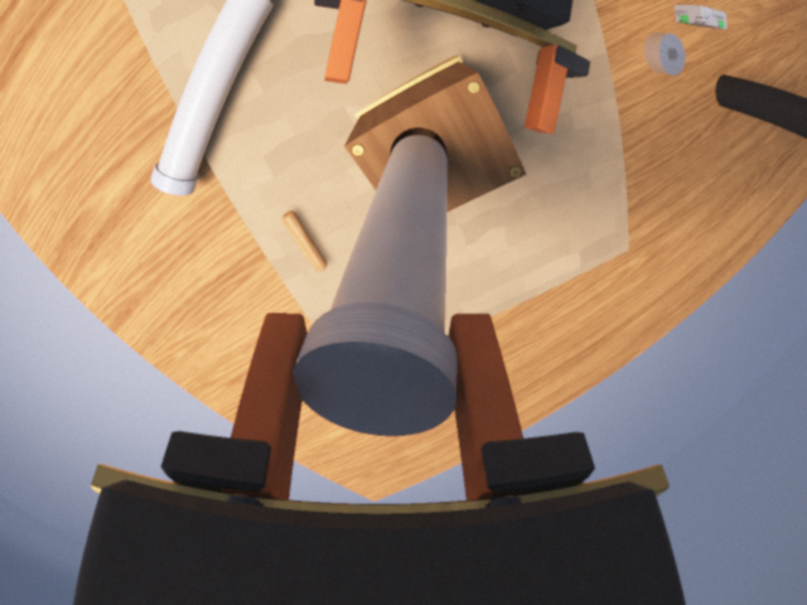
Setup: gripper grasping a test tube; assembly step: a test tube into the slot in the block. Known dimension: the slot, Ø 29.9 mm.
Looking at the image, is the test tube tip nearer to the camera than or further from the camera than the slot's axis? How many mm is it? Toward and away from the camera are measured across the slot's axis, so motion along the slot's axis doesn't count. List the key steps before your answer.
Tip at (418, 161), slot at (418, 154)
Gap along the axis ≈ 6.1 mm
Pushed straight in, it lands at (418, 157)
Its miss has a component of 2.9 px further from the camera
Scale that way ≈ 1.77 px/mm
Offset = 2.9 / 1.77 = 1.6 mm
Final answer: 1.6 mm further
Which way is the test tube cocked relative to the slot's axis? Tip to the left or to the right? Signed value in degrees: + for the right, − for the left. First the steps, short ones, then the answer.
Tip at (418, 161)
50 mm back along its center line: (410, 203)
If it were straight, that would be at (422, 204)
The difference has a component of 11.8 px to the left
At about 2.55 px/mm, that's 11.8 / 2.55 = 4.6 mm
Its rear end leans asin(4.6 / 50) = 5° that way, so its tip points to the right
Final answer: 5
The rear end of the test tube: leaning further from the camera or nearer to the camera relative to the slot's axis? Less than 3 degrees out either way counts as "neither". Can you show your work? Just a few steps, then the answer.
If it were straight, the test tube would be seen about 20° from end-on
It's seen about 20° from end-on
Its rear end leans 20 - 20 = 0°
Final answer: neither
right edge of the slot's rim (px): (446, 152)
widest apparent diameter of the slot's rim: 57 px
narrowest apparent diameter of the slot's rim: 52 px
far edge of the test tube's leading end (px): (420, 183)
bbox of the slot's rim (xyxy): [390, 127, 446, 179]
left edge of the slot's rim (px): (390, 156)
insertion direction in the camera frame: [0.02, -0.64, 0.76]
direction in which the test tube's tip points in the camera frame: [0.11, -0.63, 0.77]
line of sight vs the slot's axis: 19 degrees
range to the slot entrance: 19.7 cm
